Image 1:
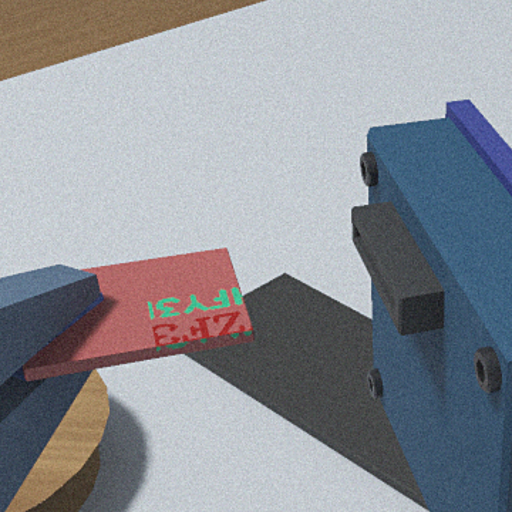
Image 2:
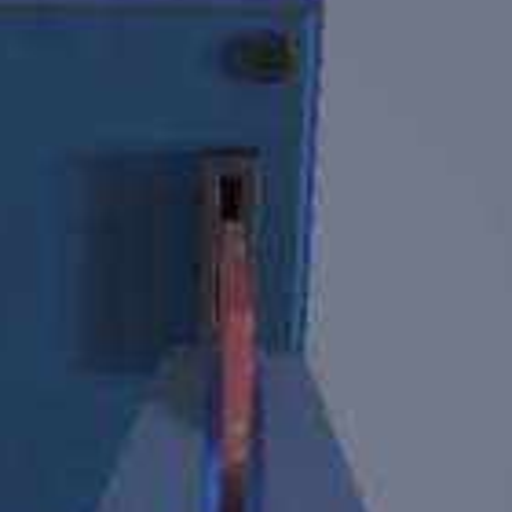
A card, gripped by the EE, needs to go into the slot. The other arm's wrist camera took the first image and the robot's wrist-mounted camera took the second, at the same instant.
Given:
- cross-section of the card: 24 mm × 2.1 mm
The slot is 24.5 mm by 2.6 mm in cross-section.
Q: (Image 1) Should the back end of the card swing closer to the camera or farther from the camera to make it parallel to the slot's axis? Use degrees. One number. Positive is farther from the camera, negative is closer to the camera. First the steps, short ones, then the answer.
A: If it were straight, the card would be seen about 85° from end-on
It's seen about 85° from end-on
Its back end leans 85 - 85 = 0°
Answer: 0
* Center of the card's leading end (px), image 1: (240, 291)
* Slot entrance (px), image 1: (373, 268)
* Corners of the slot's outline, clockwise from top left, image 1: (354, 224), (394, 303), (395, 316), (354, 237)
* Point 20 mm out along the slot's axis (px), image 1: (250, 288)
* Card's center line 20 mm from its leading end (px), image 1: (107, 313)
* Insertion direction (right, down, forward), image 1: [0.94, -0.18, 0.28]
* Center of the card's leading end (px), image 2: (227, 331)
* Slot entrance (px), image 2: (227, 276)
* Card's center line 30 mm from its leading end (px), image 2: (233, 436)
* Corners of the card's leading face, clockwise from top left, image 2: (221, 221), (241, 221), (233, 435), (214, 434)
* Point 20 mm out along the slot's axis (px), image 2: (229, 325)
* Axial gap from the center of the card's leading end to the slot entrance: 21.6 mm
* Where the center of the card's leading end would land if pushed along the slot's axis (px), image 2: (225, 277)
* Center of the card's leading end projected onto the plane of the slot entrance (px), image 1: (373, 269)
